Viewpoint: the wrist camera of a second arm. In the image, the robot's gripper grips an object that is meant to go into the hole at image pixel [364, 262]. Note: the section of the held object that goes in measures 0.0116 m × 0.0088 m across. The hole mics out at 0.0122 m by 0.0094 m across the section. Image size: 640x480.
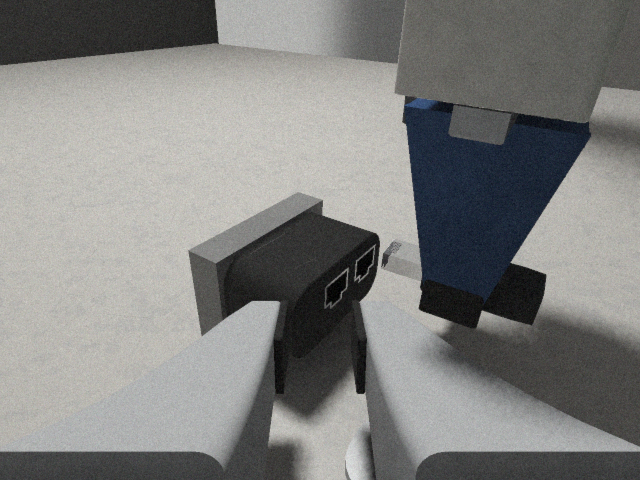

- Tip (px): (387, 253)
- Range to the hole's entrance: 15.4 cm
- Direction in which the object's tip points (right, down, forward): [-0.88, -0.28, 0.38]
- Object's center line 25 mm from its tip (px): (456, 274)
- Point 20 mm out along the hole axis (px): (417, 282)
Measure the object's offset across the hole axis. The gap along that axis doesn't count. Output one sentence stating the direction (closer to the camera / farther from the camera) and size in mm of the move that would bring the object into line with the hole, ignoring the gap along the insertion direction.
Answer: Move it 5.4 mm closer to the camera.
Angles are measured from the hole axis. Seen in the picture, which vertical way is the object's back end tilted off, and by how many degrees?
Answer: Up, 3°
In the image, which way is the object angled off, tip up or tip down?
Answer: Tip down
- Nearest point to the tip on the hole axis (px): (376, 267)
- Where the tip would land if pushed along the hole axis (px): (375, 249)
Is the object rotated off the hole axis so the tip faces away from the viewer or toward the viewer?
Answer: Toward
